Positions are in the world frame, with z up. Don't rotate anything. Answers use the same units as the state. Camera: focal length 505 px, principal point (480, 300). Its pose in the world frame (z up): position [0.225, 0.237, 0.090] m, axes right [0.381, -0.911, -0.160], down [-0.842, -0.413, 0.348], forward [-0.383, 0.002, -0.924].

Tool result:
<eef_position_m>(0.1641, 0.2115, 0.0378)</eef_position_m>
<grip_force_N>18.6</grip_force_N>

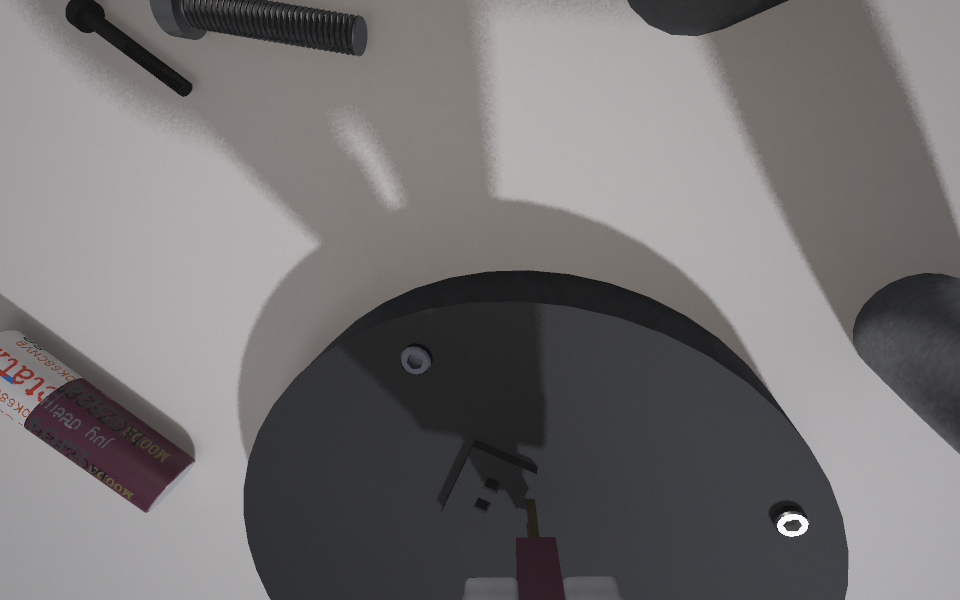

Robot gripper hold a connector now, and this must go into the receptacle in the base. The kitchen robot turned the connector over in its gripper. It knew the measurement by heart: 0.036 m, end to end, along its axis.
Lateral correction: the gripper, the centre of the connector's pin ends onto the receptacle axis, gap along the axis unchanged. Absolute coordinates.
(0.1636, 0.2199, 0.0378)
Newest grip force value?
18.6 N
